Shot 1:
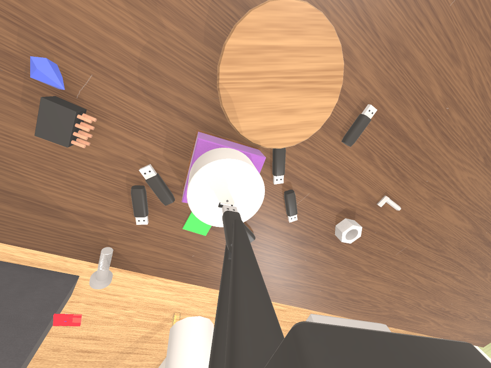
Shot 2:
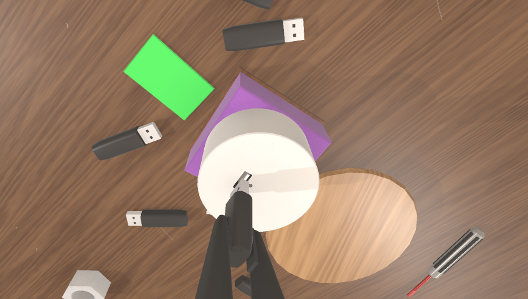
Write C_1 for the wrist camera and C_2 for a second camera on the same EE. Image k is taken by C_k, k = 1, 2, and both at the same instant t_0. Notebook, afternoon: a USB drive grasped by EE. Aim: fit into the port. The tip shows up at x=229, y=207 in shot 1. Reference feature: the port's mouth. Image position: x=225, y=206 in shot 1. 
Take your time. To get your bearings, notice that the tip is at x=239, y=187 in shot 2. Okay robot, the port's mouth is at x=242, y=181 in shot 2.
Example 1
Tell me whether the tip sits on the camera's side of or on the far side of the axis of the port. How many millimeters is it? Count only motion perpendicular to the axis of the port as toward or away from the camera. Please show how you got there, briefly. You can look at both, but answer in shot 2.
Shot 2: tip at x=239, y=187, port at x=242, y=181
Shot 1: tip at x=229, y=207, port at x=225, y=206
Let g be the gap along the axis, d the offset away from shot 2's camera, and s the offset to the right in shot 2
s ≈ -1.4 mm
In shot 2 it looks 3.5 mm out along the axis: 0.58 g + 0.82 d + 0.01 s = 3.5
In shot 1 it looks 2.8 mm across the axis (right is positive): 1.0 d - 0.08 s = 2.8
Solving: g = 2.3 mm, d = 2.7 mm
=> far side, 2.7 mm
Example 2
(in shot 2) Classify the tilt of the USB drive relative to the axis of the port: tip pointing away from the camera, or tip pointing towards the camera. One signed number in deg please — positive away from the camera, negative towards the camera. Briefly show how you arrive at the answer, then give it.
Tip at x=239, y=187
30 mm back along its center line: x=237, y=226
If it were straight, that would be at x=238, y=227
The difference has a component of 0.3 px towards the camera
At about 1.65 px/mm, that's 0.3 / 1.65 = 0.2 mm
Its tail end leans asin(0.2 / 30) = 0° that way
=> 0
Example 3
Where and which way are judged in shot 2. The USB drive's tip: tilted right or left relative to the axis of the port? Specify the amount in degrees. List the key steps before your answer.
Tip at x=239, y=187
30 mm back along its center line: x=237, y=226
If it were straight, that would be at x=238, y=227
The difference has a component of 1.2 px left
At about 2.21 px/mm, that's 1.2 / 2.21 = 0.5 mm
Its tail end leans asin(0.5 / 30) = 1° that way, so its tip points right
=> right, 1°
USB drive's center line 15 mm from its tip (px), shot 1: x=231, y=218
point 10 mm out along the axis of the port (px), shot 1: x=226, y=212
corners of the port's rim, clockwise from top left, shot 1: x=219, y=202, x=233, y=204, x=231, y=209, x=217, y=207
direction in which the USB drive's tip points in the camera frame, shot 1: [-0.20, -0.45, 0.87]
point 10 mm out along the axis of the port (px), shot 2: x=242, y=192
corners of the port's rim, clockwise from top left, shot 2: x=244, y=170, x=252, y=175, x=240, y=191, x=232, y=187
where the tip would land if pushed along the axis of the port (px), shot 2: x=239, y=185
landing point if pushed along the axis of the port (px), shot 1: x=228, y=206
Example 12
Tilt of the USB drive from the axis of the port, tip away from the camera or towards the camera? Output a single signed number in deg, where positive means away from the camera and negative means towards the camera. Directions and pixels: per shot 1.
-1
